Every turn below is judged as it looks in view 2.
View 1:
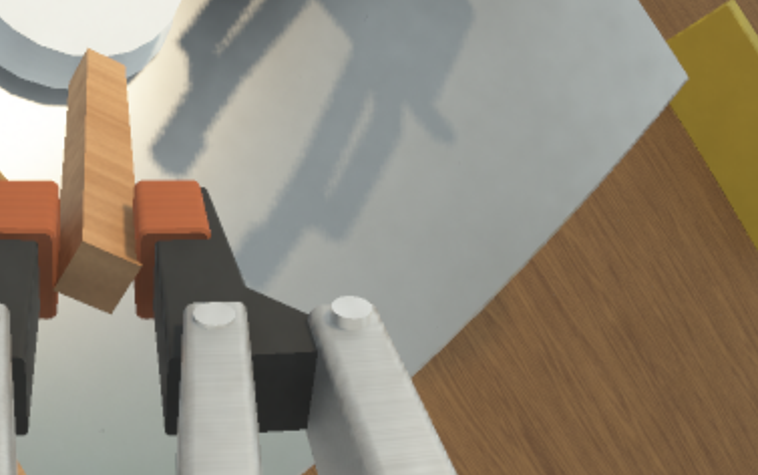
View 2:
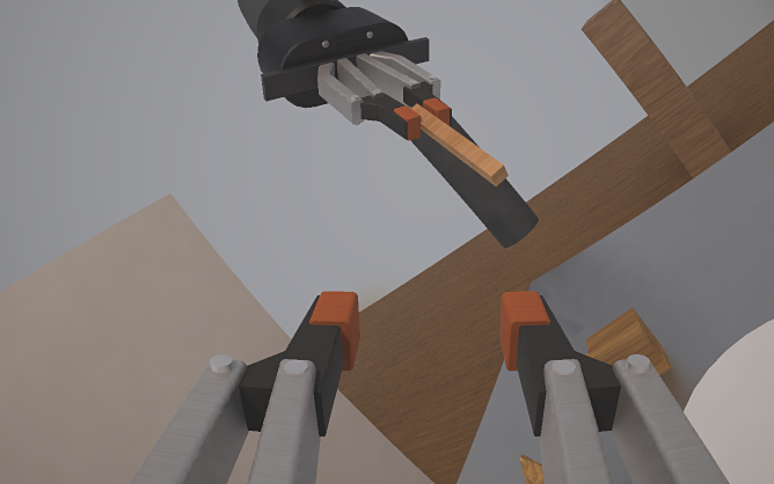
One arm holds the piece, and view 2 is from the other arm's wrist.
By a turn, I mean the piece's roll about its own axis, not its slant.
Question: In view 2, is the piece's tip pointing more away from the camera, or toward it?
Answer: toward
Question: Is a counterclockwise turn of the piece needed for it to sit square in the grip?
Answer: no
